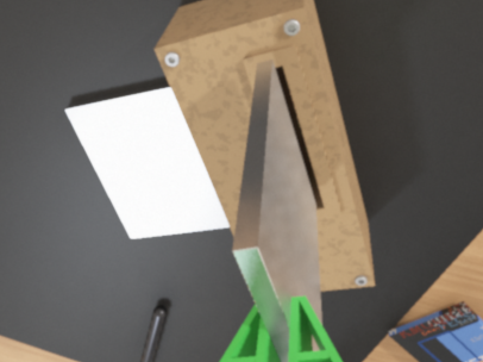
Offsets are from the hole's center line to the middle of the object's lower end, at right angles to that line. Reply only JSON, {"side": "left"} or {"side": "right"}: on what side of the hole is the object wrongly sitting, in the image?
{"side": "left"}
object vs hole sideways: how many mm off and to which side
3.0 mm, left
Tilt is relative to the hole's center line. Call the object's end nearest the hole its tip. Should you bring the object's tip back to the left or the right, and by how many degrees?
The right, 2°
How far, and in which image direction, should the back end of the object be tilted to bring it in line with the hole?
2° to the left
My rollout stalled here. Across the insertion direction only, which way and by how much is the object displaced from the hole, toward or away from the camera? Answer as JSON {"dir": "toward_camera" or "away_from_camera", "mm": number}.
{"dir": "toward_camera", "mm": 6.6}
